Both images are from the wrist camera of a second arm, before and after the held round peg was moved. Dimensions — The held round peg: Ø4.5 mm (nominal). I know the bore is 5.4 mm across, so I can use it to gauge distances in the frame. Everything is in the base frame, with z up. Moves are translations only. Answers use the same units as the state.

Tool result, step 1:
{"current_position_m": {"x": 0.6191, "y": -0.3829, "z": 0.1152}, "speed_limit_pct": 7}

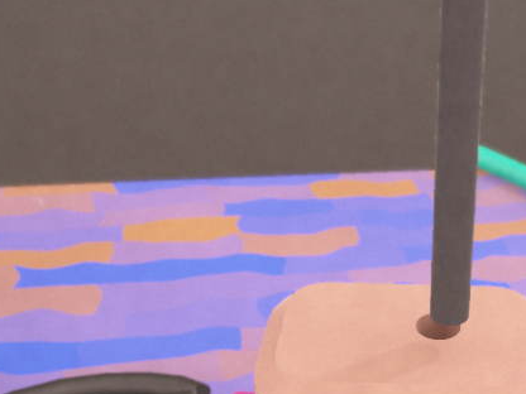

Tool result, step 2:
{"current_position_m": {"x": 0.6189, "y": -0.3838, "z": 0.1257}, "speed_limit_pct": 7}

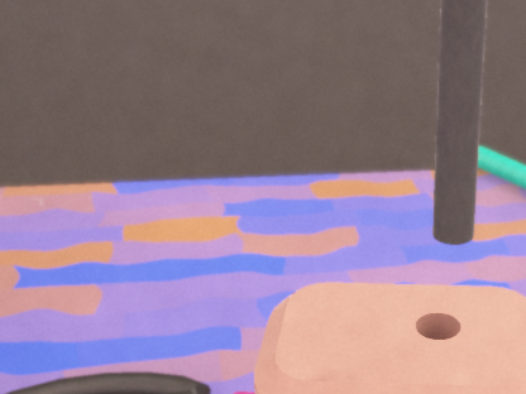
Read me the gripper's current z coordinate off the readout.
0.1257

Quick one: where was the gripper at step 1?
{"x": 0.6191, "y": -0.3829, "z": 0.1152}

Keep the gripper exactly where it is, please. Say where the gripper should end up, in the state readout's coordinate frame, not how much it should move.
{"x": 0.6189, "y": -0.3838, "z": 0.1257}
